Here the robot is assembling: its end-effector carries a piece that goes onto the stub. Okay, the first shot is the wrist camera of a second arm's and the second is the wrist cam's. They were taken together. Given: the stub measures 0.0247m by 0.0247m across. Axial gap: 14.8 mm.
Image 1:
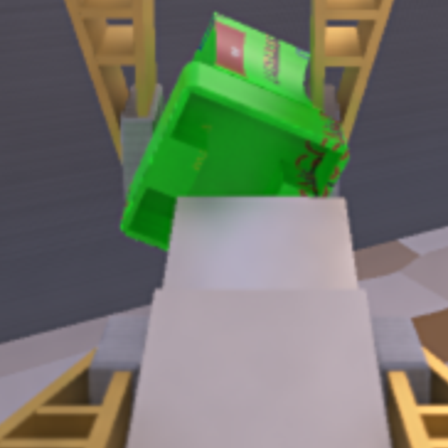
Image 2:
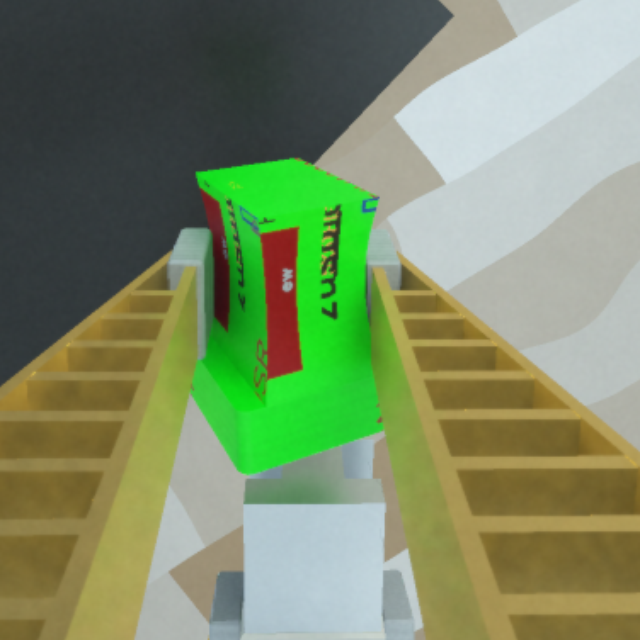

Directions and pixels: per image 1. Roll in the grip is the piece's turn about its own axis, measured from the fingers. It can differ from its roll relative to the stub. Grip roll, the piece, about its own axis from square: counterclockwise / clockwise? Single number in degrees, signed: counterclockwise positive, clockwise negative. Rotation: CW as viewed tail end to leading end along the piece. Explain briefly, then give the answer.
Across its leading end, its midline runs from (150, 159) to (314, 223)
Square in the fingers, that would run from (143, 193) to (323, 190)
So it's rolled about 25° counterclockwise
Answer: 25
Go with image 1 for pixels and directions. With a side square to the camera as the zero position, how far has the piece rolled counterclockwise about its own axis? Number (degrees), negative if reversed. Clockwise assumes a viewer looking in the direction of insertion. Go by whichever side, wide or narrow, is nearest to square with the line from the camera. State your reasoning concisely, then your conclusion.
Across its leading end, its midline runs from (150, 159) to (314, 223)
Square to the camera, that would run from (143, 194) to (323, 189)
So it's rolled about 25° counterclockwise
Answer: 25
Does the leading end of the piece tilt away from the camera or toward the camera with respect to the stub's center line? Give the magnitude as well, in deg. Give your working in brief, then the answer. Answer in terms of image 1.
Leading end at (234, 192)
30 mm back along its center line: (232, 120)
If it were straight, that would be at (238, 120)
The difference has a component of 0.1 px away from the camera
At about 4.89 px/mm, that's 0.1 / 4.89 = 0.0 mm
Its tail end leans asin(0.0 / 30) = 0° that way
Answer: 0 degrees
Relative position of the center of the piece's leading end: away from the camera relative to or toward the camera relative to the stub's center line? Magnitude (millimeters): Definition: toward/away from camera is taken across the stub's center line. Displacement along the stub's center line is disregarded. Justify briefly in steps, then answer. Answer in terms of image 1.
Image 1: leading end at (234, 192), stub at (261, 269)
Image 2: leading end at (289, 405), stub at (312, 458)
Let g be the gap along the axis, d the offset away from image 1's camera, and s the offset to the right in image 1
s ≈ -4.7 mm
In image 1 it looks 12.5 mm out along the axis: 0.51 g - 0.86 d - 0.02 s = 12.5
In image 2 it looks 8.6 mm out along the axis: 0.81 g + 0.58 d + 0.04 s = 8.6
Solving: g = 14.9 mm, d = -5.6 mm
Answer: toward, 5.6 mm
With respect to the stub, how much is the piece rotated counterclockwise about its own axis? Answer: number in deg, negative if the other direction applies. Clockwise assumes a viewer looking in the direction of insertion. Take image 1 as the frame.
25
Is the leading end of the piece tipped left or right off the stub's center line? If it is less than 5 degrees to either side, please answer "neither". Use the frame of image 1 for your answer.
neither
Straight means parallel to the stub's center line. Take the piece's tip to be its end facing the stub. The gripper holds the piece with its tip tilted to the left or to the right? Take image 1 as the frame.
The tip is tilted to the right.
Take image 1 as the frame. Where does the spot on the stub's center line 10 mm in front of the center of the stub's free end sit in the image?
(261, 237)
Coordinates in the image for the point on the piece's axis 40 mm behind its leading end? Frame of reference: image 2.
(281, 190)
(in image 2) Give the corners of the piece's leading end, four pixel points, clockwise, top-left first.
(186, 387), (324, 350), (403, 425), (241, 479)
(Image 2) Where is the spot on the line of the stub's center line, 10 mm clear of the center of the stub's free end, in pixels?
(313, 411)
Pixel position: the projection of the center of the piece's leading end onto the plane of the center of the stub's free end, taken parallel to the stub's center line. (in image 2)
(288, 479)
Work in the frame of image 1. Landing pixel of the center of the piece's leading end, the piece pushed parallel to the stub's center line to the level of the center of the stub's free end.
(231, 236)
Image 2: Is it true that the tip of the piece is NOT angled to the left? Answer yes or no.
yes
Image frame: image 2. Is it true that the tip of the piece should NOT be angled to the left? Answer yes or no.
no
